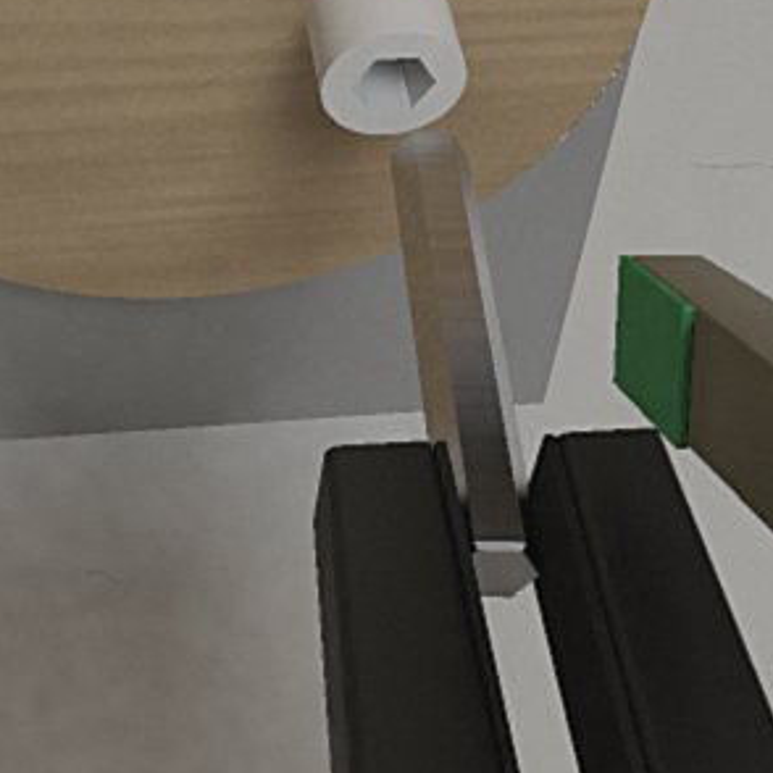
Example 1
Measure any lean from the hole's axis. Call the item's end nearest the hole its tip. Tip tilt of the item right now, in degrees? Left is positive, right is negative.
-3°
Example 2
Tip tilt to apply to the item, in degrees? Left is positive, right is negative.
+3°
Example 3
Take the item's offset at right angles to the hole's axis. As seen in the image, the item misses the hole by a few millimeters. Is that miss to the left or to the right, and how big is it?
To the right, 1.5 mm
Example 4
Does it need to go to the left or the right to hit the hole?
left
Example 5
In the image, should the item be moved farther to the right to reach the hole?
No
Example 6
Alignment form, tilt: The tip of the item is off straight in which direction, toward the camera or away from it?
The tip is off straight by 9° away from the camera.
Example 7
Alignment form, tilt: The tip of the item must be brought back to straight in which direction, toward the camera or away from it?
The tip must be brought back 9° toward the camera.
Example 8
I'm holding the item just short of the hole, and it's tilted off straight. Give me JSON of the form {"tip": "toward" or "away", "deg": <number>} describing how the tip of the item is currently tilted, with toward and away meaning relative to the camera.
{"tip": "away", "deg": 9}
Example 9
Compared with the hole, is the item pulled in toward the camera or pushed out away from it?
Pushed out
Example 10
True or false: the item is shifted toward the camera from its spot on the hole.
False
